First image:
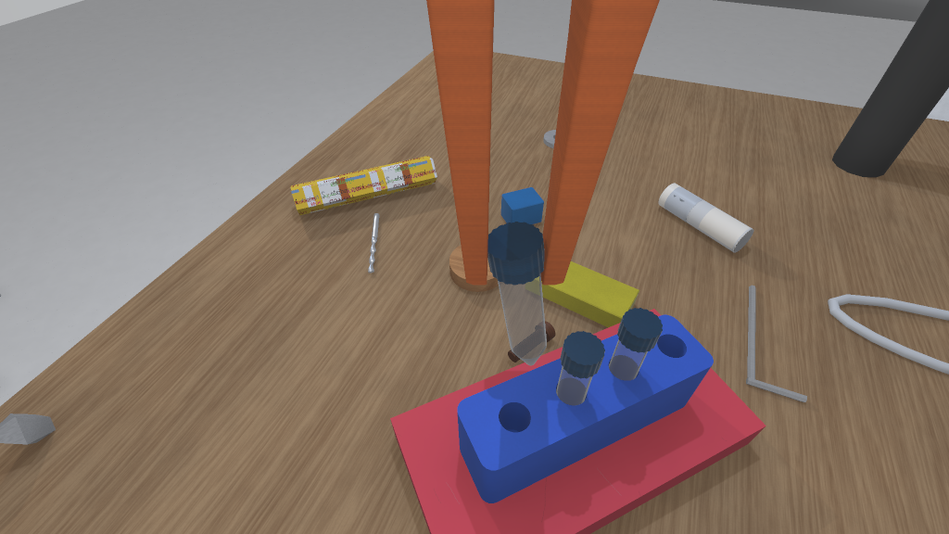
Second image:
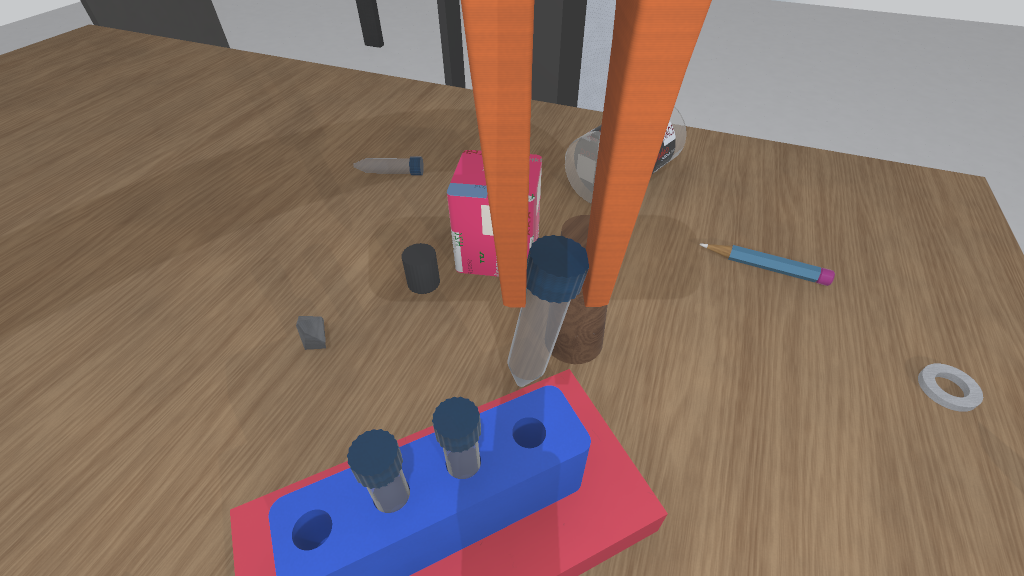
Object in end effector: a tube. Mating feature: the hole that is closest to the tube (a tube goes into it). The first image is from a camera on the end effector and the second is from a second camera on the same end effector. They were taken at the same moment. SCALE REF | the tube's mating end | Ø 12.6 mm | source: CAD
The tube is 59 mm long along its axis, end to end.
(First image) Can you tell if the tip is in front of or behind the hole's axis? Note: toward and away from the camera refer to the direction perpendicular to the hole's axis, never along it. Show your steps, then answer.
The first image: tip at (530, 361), hole at (514, 416)
The second image: tip at (520, 382), hole at (529, 432)
Let g be the gap along the axis, d the offset away from the first image's camera, and s the offset to the right in the first image
s ≈ 3.2 mm
In the first image it looks 19.6 mm out along the axis: 0.45 g + 0.89 d - 0.02 s = 19.6
In the second image it looks 15.9 mm out along the axis: 0.47 g - 0.87 d + 0.11 s = 15.9
Solving: g = 38.2 mm, d = 2.8 mm
Answer: Behind

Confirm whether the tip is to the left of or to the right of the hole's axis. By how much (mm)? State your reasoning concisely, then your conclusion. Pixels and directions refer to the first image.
Tip at (530, 361), hole at (514, 416)
Gap along the axis ≈ 38.0 mm
Pushed straight in, it lands at (523, 412)
Its miss has a component of 7.7 px to the right
Scale that way ≈ 2.42 px/mm
Offset = 7.7 / 2.42 = 3.2 mm
Answer: Right, 3.2 mm
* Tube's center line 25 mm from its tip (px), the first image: (524, 318)
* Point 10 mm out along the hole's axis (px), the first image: (516, 405)
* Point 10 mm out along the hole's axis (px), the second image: (529, 419)
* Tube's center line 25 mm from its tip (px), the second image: (534, 337)
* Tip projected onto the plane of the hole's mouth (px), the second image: (520, 437)

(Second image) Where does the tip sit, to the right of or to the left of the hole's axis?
Left

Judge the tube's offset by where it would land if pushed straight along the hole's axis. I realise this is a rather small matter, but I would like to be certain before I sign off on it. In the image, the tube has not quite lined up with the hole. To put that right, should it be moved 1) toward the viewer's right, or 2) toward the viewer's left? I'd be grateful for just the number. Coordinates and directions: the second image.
1

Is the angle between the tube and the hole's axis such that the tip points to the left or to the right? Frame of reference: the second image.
Left

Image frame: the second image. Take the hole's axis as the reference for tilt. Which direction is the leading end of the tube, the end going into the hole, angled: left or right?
left
